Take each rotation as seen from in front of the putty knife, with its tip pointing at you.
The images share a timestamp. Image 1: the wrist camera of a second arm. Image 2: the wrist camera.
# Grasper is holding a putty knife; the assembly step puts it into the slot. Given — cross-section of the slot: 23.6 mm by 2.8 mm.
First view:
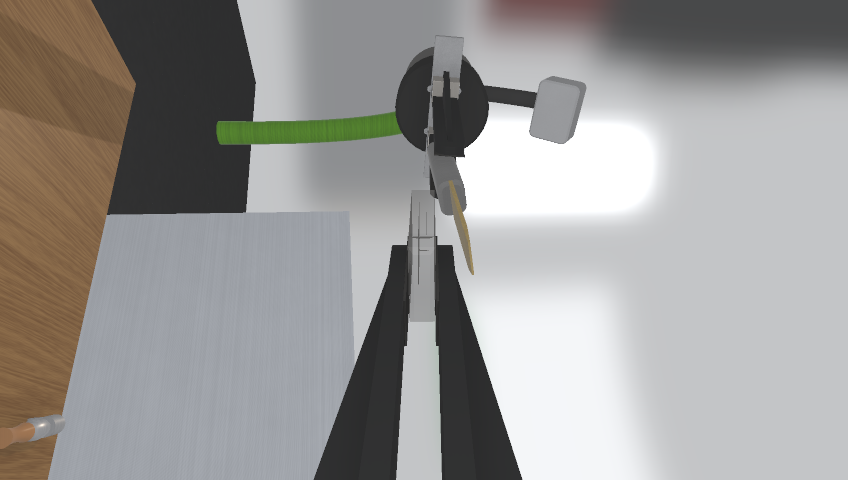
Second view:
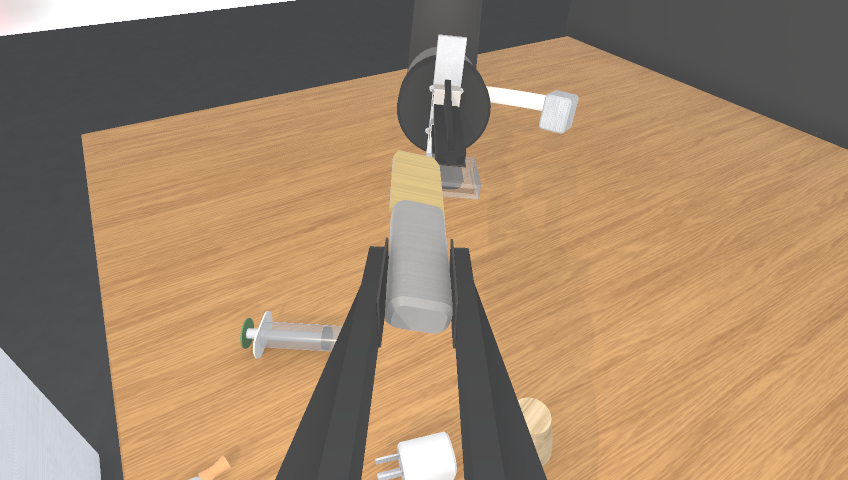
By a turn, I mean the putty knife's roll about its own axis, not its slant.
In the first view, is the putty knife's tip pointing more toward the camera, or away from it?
toward

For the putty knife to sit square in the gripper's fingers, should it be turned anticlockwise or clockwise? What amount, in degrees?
clockwise, 14 degrees
